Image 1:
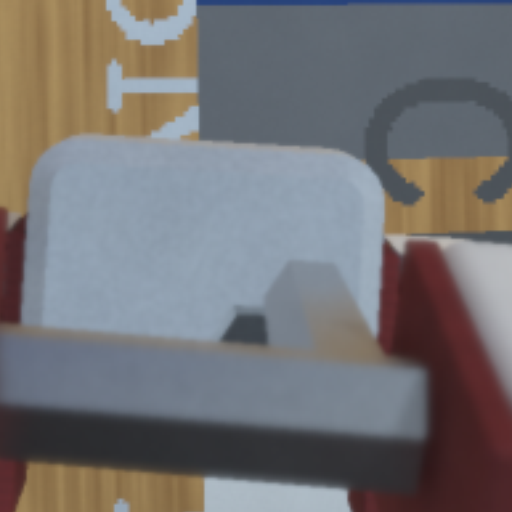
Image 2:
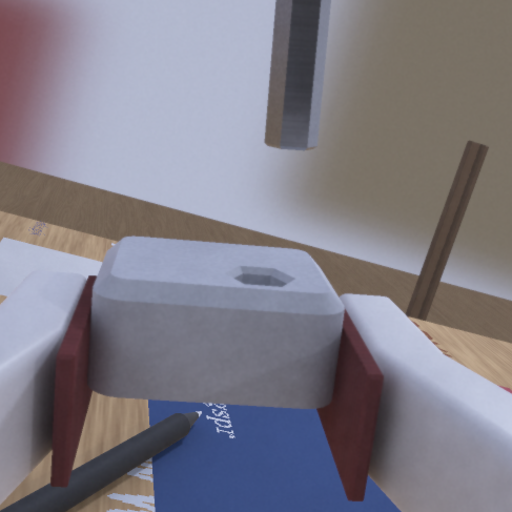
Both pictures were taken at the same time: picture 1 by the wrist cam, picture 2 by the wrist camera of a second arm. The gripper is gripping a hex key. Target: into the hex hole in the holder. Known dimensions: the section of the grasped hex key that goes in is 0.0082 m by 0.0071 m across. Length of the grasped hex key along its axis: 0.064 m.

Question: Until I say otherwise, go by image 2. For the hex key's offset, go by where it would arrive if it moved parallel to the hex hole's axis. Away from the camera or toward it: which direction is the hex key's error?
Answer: Away from the camera.
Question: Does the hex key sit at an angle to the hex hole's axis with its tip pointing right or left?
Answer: right
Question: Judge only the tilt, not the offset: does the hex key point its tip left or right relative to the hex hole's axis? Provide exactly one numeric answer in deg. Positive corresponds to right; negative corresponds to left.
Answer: +2
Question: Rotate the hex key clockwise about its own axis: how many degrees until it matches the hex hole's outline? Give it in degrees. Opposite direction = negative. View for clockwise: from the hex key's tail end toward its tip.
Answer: -1
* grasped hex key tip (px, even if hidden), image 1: [308, 300]
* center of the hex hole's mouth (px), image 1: [256, 353]
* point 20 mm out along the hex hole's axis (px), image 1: [264, 388]
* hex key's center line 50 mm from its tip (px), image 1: [338, 391]
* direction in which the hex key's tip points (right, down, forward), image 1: [0.01, 0.02, 1.00]
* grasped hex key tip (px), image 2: [290, 147]
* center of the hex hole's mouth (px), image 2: [260, 275]
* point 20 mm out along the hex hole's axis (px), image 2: [275, 141]
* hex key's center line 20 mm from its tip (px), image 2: [302, 13]
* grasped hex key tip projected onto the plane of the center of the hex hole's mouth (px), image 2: [277, 263]
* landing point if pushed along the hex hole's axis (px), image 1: [296, 276]
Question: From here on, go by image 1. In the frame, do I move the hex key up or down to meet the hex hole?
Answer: down
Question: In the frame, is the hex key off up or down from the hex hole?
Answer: up
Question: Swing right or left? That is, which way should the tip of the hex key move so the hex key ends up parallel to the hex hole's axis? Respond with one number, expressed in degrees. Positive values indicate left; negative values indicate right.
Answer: +1
